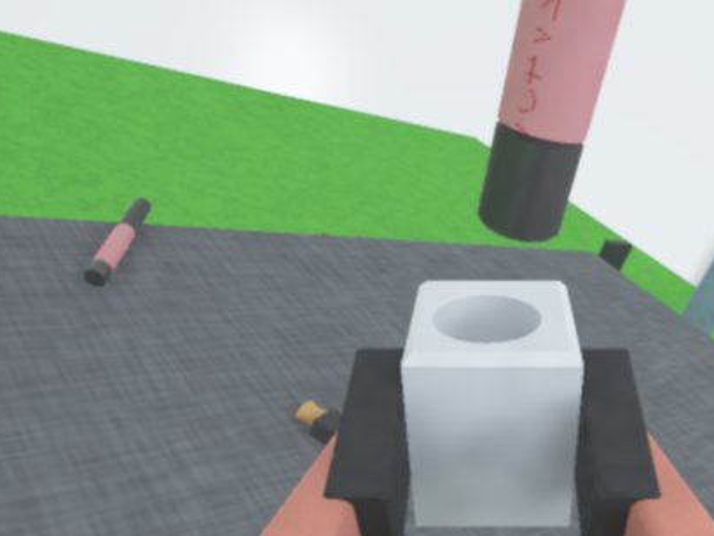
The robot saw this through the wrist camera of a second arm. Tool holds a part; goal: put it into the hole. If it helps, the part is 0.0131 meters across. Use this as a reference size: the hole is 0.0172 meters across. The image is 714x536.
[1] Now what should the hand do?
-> Tilt the part's tail end 12.5° left and 2.3° to the far side, pivoting on its leading end. Move the part 5 mm left and 7 mm to the near side. Then push it straight in.
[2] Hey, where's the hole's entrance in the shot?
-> (487, 317)
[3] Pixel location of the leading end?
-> (516, 227)
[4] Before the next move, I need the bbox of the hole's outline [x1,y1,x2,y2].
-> [432, 295, 541, 343]
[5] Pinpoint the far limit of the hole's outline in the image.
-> (488, 295)
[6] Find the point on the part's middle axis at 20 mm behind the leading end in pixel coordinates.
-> (551, 88)
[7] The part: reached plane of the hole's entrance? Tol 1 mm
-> no
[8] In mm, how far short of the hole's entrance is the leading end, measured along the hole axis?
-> 12 mm
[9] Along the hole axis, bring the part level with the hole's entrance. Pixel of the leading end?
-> (515, 300)
